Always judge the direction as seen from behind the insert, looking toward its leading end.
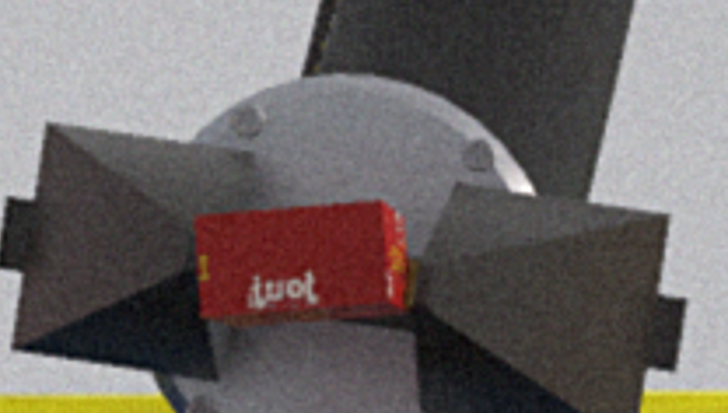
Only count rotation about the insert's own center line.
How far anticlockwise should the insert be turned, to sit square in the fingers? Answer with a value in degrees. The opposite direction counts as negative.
13
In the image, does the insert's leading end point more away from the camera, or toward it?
Toward
